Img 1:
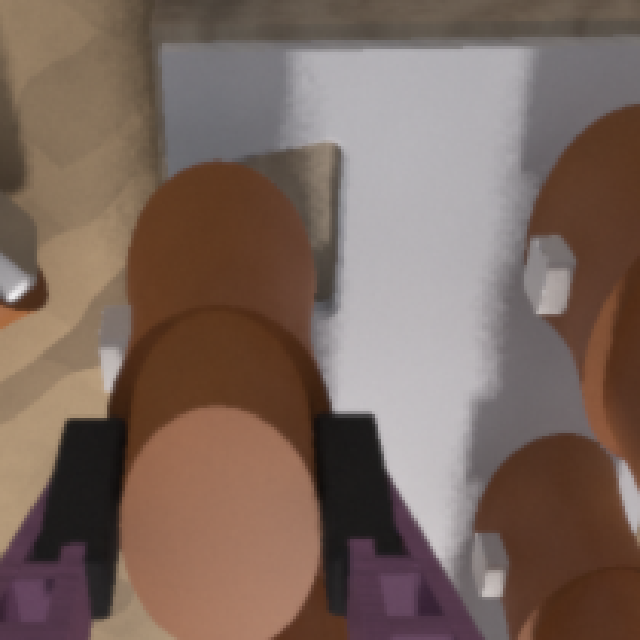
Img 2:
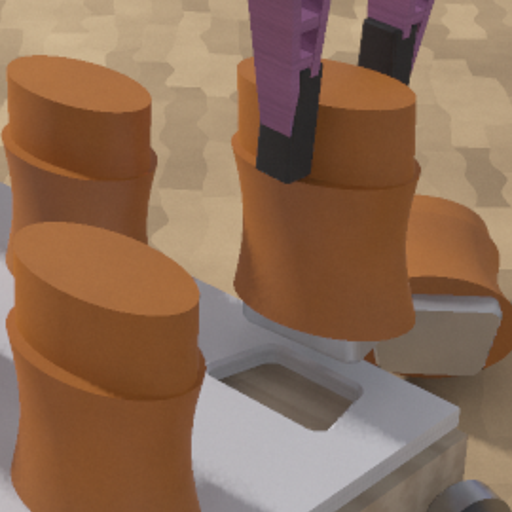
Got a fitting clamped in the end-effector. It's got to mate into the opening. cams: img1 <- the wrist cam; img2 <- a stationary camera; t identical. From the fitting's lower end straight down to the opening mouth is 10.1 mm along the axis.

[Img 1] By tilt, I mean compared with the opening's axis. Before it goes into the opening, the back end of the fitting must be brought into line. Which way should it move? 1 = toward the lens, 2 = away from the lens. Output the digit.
1
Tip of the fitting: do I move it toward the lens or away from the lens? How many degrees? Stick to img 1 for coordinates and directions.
Away from the lens, 3°
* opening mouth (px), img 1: (282, 235)
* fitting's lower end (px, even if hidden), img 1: (220, 265)
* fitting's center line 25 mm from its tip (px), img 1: (220, 361)
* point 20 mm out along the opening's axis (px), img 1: (288, 297)
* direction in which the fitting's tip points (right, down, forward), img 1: [-0.02, -0.64, 0.77]
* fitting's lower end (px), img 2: (321, 326)
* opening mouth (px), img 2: (289, 382)
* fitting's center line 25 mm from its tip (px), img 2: (322, 226)
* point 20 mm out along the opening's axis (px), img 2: (293, 305)
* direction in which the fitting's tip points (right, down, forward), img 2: [0.05, 0.93, 0.38]
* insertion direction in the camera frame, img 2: [0.01, 0.91, 0.41]
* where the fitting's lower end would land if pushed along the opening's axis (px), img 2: (319, 364)
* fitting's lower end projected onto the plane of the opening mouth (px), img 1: (221, 236)
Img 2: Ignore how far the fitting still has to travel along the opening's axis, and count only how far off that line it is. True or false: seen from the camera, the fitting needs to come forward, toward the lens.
True
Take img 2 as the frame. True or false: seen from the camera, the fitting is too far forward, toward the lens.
False
